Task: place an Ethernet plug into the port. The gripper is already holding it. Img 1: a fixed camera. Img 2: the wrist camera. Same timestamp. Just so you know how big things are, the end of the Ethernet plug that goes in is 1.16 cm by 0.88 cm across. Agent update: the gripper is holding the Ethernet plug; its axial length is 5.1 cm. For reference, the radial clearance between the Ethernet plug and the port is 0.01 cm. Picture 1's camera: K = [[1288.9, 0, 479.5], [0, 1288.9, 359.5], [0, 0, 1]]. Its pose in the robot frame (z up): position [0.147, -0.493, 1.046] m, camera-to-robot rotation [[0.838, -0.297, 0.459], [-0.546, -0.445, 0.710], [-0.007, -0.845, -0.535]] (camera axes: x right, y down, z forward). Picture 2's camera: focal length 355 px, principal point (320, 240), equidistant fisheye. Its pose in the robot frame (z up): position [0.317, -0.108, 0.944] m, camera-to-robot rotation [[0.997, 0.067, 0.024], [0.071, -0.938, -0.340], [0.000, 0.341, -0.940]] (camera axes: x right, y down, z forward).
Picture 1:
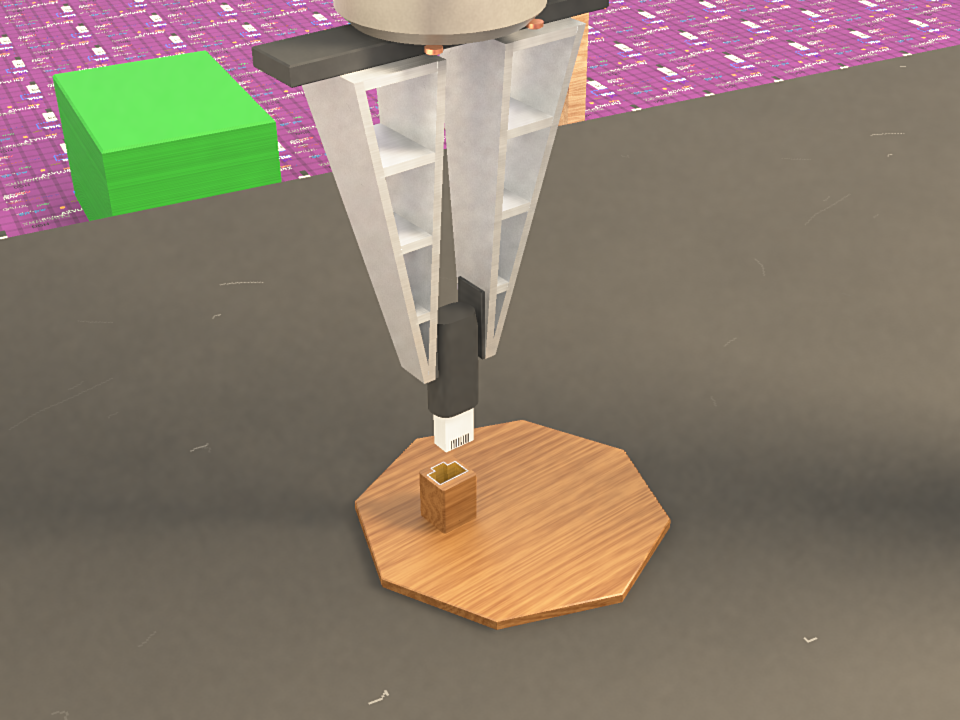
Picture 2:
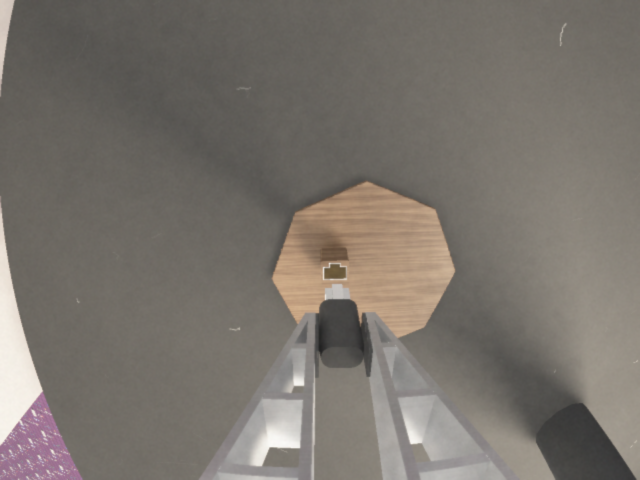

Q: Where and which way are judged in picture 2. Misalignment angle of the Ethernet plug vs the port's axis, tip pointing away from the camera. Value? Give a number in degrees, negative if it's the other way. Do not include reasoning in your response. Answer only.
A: 0

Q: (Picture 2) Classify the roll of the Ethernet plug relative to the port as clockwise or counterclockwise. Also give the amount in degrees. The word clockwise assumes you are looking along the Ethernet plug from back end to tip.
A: 2° clockwise

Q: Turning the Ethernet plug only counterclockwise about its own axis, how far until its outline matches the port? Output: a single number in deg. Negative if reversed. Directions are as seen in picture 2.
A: 2

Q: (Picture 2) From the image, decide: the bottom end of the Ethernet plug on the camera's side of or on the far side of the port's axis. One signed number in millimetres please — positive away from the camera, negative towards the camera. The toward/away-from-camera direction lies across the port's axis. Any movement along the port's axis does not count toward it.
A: 4

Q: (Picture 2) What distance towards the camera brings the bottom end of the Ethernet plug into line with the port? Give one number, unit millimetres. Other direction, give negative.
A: 4
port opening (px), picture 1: (447, 473)
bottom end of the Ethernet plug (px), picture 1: (454, 442)
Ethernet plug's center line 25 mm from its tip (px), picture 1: (452, 380)
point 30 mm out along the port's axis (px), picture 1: (445, 401)
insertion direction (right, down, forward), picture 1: [0.01, 0.84, 0.53]
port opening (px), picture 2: (335, 273)
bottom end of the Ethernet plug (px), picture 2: (336, 293)
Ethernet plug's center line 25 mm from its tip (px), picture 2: (339, 320)
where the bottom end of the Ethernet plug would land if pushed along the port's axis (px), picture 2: (335, 279)
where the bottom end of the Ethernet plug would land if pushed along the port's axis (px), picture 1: (454, 478)

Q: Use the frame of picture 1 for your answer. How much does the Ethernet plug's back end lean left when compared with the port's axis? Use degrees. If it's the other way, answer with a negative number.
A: 0
